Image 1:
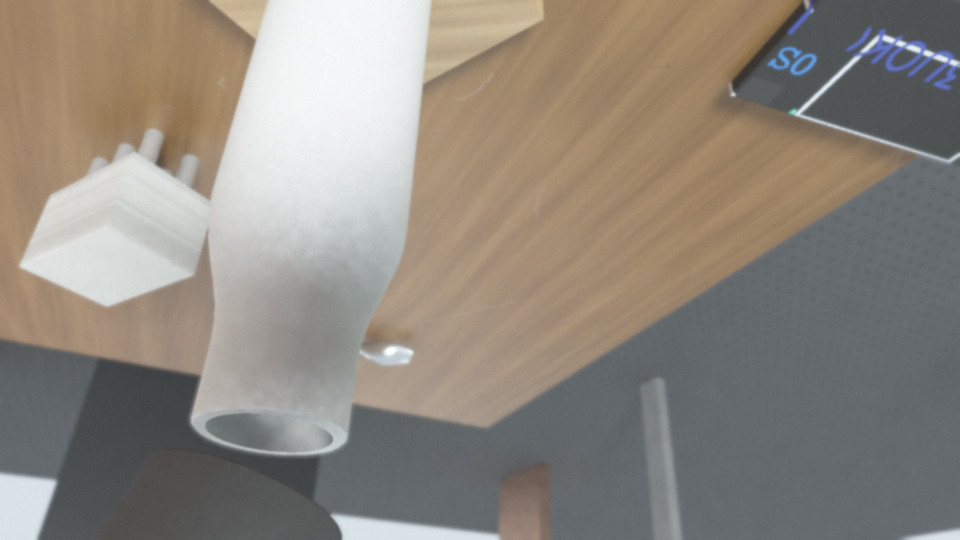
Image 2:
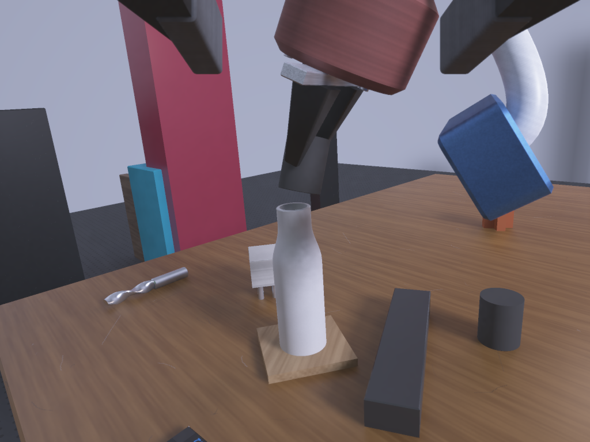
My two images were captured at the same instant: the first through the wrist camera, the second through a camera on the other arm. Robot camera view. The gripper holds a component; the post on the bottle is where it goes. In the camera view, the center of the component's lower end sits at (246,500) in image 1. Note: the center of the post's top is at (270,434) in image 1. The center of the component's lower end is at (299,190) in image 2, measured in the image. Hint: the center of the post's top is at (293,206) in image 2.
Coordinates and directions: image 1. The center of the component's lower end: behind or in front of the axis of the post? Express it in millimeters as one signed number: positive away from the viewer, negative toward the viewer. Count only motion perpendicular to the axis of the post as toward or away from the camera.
-4.4

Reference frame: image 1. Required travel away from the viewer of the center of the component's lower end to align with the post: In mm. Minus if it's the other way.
4.4
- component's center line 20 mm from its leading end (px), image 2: (305,156)

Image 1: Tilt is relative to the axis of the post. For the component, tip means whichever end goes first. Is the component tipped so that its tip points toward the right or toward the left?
Its tip points toward the right.

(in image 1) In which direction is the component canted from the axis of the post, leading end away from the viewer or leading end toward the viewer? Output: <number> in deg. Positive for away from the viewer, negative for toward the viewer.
5

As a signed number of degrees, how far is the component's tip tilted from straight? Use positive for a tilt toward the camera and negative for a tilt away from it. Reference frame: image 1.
-5°
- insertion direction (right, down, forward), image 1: [0.03, -0.86, 0.51]
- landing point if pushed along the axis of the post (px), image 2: (300,206)
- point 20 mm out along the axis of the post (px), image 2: (290,173)
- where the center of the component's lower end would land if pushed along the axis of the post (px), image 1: (262,423)
